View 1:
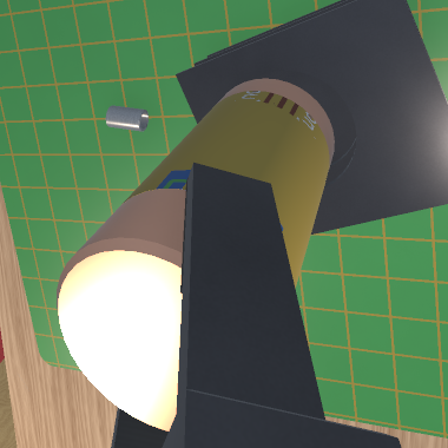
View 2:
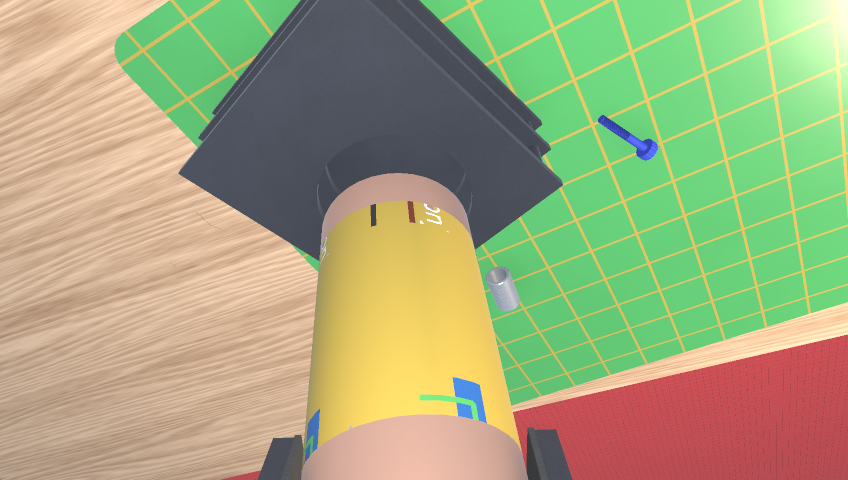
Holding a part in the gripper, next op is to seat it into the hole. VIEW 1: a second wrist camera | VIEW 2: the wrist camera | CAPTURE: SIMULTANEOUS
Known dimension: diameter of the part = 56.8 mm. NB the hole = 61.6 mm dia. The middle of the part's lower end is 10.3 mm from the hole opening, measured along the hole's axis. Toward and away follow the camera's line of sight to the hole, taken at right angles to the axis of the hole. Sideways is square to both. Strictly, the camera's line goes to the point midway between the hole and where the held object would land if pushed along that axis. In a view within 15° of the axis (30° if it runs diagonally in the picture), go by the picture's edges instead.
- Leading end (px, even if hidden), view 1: [271, 136]
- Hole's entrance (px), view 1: [288, 133]
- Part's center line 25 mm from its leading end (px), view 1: [257, 160]
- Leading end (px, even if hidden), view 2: [395, 231]
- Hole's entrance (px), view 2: [394, 202]
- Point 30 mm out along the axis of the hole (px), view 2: [392, 253]
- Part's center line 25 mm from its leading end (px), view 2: [399, 275]
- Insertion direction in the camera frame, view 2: [-0.01, -0.66, 0.75]
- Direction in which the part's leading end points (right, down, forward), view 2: [-0.08, -0.65, 0.76]
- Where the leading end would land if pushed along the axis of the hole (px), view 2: [396, 214]
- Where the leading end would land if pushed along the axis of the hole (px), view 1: [276, 128]

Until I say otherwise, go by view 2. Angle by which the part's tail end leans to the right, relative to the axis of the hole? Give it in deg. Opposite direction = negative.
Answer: 4

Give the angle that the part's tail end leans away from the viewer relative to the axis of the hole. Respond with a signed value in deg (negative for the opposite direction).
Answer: -1

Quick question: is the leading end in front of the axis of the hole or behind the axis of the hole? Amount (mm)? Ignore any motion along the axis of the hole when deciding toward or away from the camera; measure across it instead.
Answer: 6 mm behind

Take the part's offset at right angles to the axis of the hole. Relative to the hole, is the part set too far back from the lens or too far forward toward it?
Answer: Too far back from the lens, 6 mm.

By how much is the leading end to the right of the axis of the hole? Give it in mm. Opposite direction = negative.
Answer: 1

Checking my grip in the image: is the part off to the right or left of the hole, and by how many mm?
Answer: Right, 1 mm

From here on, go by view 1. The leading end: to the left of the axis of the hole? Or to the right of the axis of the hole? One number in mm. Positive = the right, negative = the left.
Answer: -6

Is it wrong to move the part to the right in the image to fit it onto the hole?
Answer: No
